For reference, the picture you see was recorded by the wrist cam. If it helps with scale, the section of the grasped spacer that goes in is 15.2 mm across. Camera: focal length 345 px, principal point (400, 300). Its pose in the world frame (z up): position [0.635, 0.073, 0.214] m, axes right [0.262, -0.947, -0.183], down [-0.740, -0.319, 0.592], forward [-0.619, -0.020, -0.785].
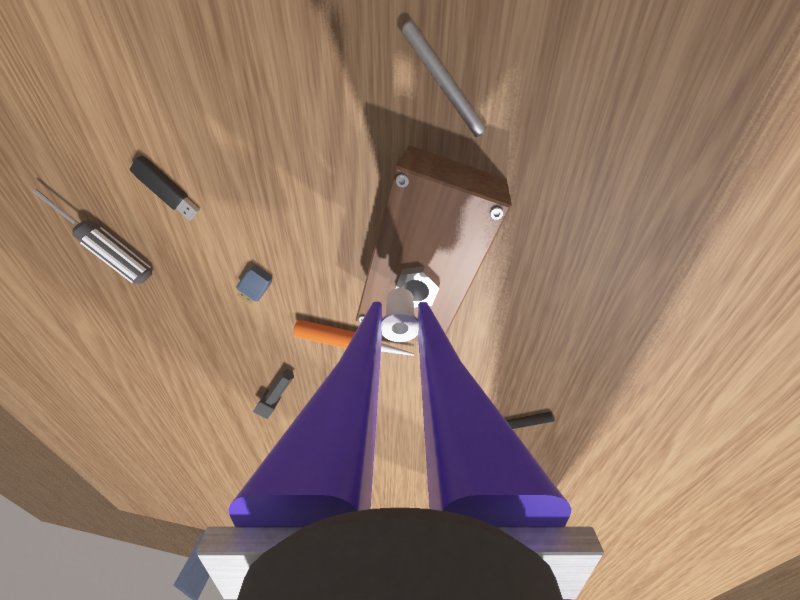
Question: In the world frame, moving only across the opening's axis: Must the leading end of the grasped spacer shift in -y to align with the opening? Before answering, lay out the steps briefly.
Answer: Move right ≈ 7.8 mm, along [0.06, -1.00, 0.00]
Move away from the camera ≈ 0.5 mm, along [-1.00, -0.06, 0.00]
y: 7.8 × -1.0 + 0.5 × -0.06 = -7.8 mm
Answer: Yes

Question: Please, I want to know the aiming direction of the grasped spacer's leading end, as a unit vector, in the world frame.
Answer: [0.03, 0.20, -0.98]

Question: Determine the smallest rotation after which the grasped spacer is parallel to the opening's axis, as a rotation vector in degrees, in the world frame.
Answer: [-11, 2, 0]

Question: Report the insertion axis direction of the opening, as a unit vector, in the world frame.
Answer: [0.00, 0.00, -1.00]

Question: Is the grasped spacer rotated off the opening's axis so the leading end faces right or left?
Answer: Left

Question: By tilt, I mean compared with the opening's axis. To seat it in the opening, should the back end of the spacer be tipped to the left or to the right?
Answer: left
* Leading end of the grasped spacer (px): (400, 298)
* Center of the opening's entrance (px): (416, 290)
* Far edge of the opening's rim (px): (413, 300)
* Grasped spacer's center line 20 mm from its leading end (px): (400, 323)
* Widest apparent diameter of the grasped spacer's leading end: 27 px
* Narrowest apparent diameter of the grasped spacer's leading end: 20 px
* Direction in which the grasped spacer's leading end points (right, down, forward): [0.00, -0.67, 0.74]
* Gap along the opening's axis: 11.8 mm
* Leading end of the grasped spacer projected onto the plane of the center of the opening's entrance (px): (403, 286)
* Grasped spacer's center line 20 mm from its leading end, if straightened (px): (392, 321)
